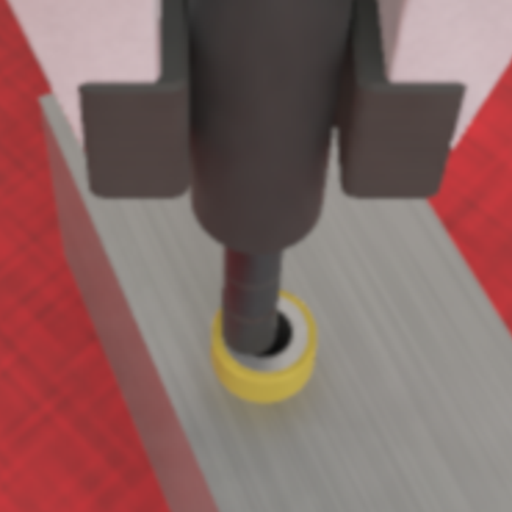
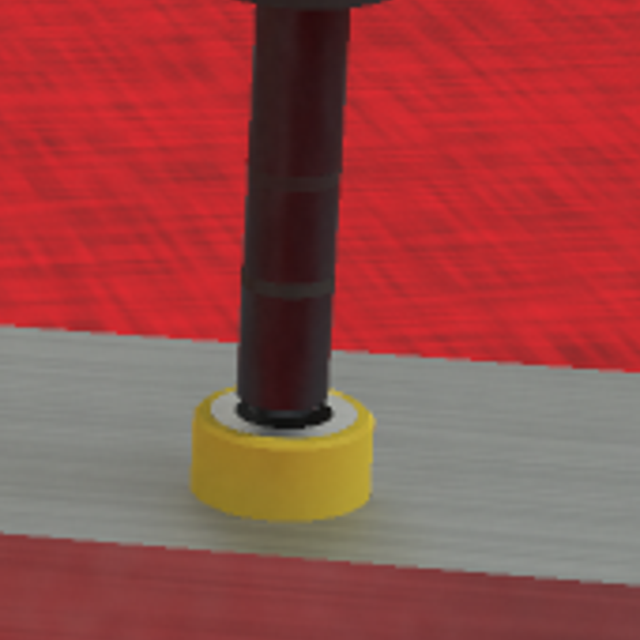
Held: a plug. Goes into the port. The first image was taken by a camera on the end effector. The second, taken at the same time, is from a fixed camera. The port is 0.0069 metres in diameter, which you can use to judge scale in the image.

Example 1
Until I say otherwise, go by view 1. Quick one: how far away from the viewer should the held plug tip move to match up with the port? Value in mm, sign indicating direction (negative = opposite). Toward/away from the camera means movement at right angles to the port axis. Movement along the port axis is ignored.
1
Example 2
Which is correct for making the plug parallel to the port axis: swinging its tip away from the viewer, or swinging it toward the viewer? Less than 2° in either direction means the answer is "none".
none
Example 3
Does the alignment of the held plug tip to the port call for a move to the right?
Yes
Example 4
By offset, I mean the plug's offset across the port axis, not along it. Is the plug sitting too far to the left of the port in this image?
Yes
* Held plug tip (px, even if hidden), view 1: [247, 334]
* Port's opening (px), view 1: [264, 332]
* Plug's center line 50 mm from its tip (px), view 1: [264, 72]
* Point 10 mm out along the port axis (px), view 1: [267, 290]
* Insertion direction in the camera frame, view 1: [0.00, 0.62, 0.79]
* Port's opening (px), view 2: [283, 412]
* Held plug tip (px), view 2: [281, 407]
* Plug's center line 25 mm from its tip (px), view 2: [300, 55]
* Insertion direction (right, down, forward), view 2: [-0.01, 0.91, 0.41]
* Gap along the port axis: 1 mm
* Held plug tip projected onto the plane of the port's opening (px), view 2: [280, 422]
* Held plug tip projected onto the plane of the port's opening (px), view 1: [247, 338]
